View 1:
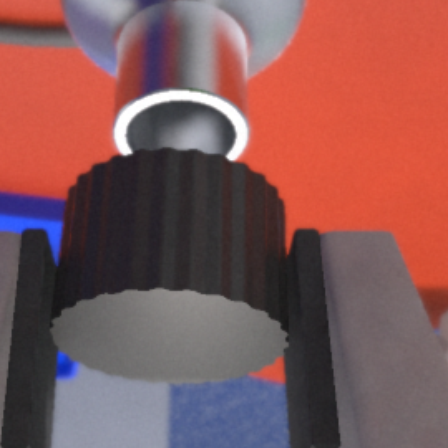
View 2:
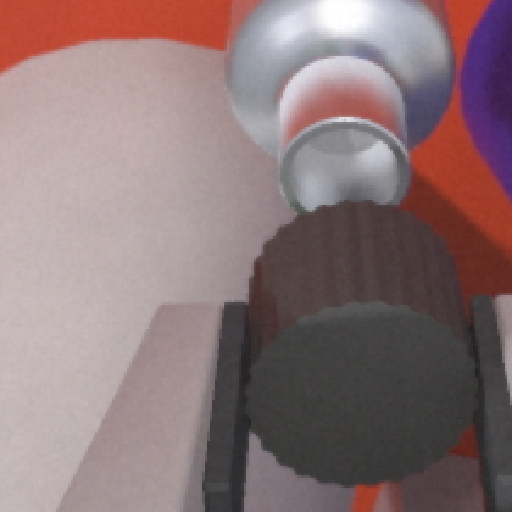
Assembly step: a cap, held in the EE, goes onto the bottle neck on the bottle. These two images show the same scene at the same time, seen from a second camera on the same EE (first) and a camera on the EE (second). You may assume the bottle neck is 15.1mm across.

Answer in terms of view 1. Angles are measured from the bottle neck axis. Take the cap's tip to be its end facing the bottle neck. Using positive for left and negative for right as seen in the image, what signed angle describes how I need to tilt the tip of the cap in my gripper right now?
2°
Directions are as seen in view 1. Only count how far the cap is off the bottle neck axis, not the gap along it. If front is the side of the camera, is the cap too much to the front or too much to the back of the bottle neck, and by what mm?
Too much to the front, 4 mm.
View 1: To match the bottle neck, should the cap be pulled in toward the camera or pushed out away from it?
Pushed out
